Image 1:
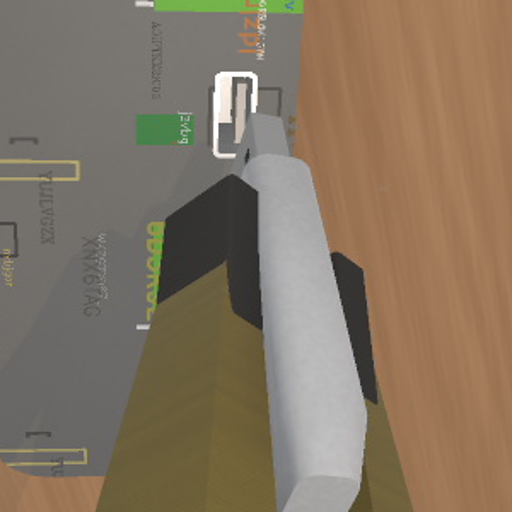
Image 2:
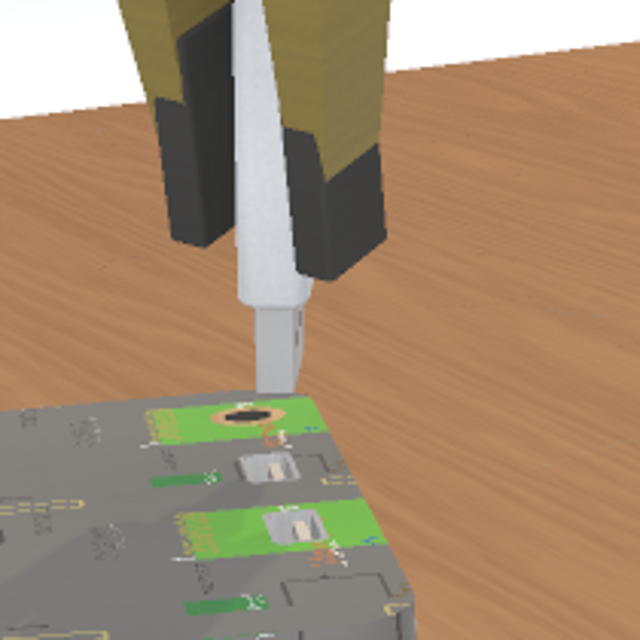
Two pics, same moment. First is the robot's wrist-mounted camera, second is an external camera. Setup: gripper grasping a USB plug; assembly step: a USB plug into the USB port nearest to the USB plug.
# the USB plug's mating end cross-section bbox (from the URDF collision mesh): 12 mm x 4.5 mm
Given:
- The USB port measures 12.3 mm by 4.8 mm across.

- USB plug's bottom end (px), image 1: (254, 148)
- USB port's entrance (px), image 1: (234, 115)
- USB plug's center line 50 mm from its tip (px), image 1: (307, 482)
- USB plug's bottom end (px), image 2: (279, 373)
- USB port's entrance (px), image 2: (269, 467)
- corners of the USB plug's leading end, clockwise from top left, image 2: (266, 352), (303, 353), (293, 395), (255, 394)
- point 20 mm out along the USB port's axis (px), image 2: (259, 304)
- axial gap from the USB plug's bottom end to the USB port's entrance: 11.5 mm
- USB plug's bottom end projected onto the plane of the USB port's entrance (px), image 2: (285, 466)
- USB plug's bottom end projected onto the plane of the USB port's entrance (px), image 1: (247, 116)

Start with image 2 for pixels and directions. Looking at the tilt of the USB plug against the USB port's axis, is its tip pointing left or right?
left

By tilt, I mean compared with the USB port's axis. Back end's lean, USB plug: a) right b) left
a

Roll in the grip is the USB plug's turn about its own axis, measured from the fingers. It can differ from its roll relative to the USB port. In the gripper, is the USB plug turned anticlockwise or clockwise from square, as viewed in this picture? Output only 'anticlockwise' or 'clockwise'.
anticlockwise

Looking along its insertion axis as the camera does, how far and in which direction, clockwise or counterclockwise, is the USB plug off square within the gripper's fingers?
It's 30° counterclockwise off square in the fingers.

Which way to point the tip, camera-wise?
Toward the camera.

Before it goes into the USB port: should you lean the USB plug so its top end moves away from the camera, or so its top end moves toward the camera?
away

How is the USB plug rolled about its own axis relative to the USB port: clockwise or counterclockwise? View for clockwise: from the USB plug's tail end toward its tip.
clockwise

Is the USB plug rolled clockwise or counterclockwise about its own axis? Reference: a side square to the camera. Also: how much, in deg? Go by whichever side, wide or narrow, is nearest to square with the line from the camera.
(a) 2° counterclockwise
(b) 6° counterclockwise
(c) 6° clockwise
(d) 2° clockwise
c
